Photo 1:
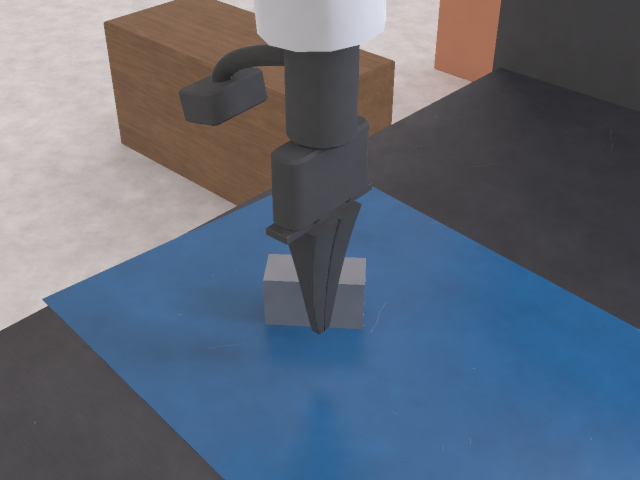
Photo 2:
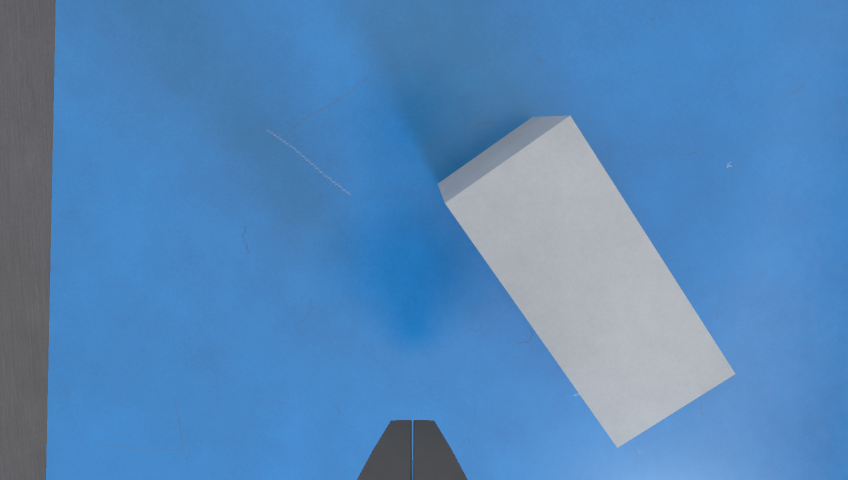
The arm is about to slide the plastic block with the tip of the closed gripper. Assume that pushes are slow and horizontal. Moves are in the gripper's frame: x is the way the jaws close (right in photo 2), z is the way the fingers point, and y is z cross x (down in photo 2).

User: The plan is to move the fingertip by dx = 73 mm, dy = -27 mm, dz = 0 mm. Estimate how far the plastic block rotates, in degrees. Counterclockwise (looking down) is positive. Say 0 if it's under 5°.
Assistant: 41

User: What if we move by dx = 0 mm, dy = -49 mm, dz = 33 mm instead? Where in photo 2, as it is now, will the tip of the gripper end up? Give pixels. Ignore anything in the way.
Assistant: [413, 237]

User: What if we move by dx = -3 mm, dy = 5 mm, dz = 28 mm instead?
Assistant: [402, 401]
